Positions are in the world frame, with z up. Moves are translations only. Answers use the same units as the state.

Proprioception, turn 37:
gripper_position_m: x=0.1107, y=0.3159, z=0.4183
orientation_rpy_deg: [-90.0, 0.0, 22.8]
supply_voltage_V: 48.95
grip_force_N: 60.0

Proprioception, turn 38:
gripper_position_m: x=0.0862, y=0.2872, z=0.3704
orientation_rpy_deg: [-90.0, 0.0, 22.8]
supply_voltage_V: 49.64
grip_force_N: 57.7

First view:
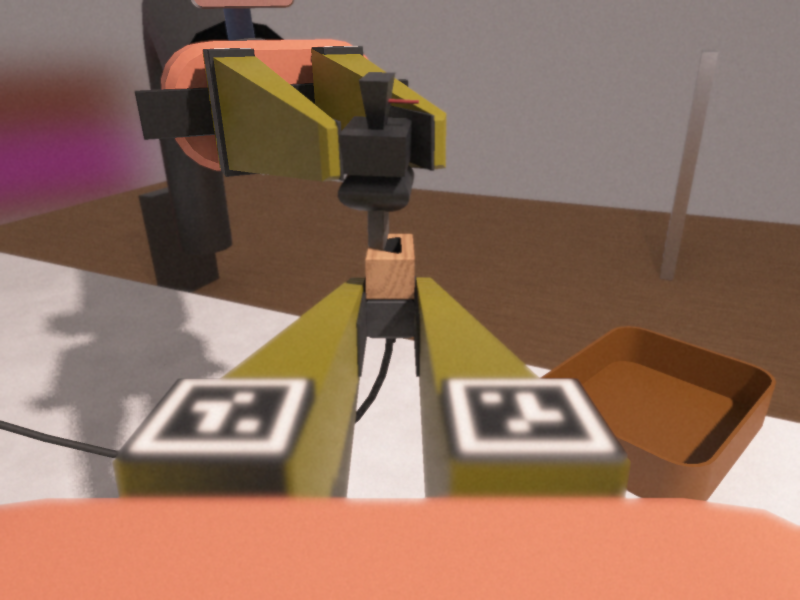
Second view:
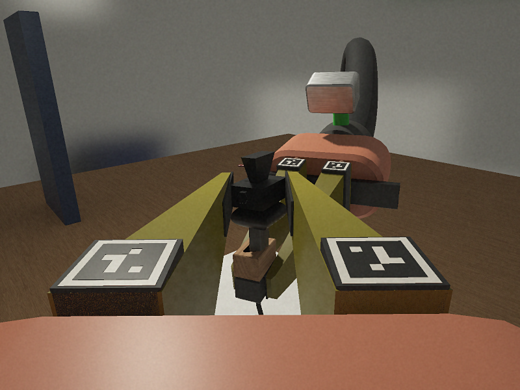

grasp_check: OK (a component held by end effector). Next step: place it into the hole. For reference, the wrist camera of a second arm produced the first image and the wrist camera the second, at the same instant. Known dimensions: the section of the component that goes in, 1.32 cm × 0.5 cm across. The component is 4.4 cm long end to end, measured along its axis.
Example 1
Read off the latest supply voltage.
49.64 V
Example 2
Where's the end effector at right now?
x=0.0862, y=0.2872, z=0.3704
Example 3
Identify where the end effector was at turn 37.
x=0.1107, y=0.3159, z=0.4183
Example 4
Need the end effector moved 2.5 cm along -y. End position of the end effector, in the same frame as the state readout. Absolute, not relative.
x=0.0862, y=0.2622, z=0.3704
